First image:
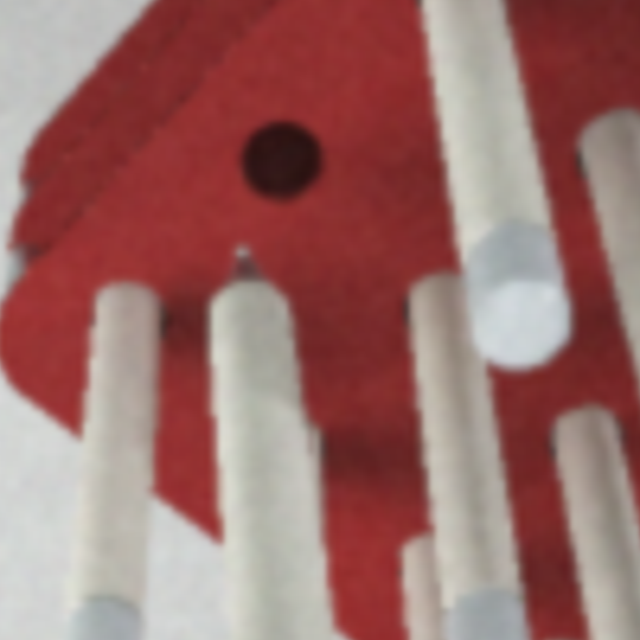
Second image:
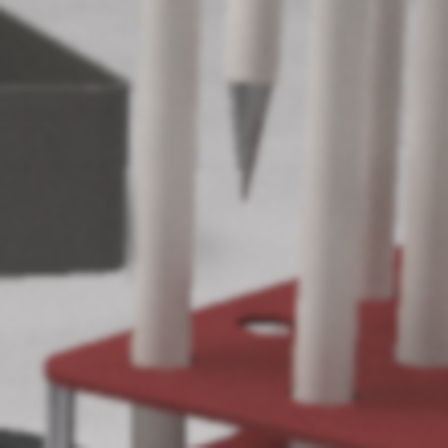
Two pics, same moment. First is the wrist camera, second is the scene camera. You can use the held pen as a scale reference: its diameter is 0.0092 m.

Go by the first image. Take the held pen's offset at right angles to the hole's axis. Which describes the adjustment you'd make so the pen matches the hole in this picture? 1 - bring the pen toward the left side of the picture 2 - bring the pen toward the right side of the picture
2
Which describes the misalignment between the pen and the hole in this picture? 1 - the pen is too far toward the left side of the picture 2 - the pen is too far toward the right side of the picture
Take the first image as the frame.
1
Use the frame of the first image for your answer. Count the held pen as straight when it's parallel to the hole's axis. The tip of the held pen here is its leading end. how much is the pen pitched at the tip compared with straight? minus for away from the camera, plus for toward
-6°
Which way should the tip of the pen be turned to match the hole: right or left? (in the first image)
Right
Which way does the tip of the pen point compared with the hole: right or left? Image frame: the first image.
Left
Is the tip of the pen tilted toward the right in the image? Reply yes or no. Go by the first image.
no
